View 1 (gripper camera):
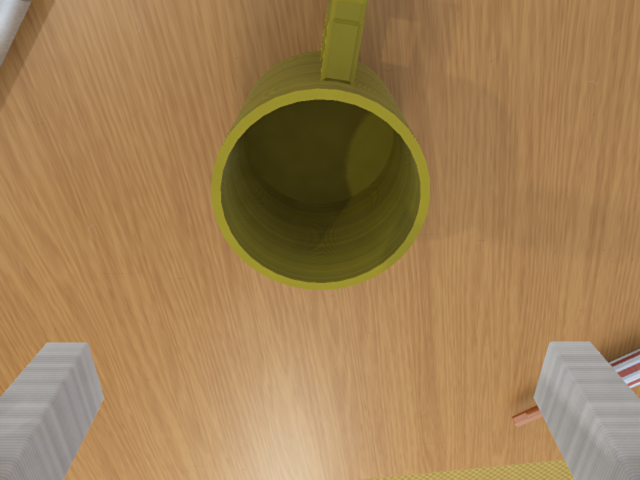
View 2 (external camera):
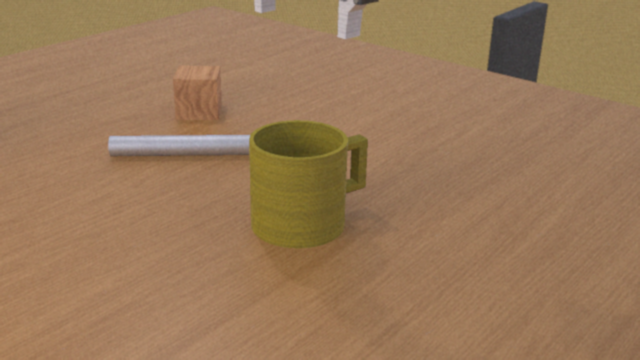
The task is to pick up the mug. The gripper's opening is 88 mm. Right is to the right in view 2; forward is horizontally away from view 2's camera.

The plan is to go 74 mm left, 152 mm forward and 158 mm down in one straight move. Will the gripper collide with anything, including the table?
No
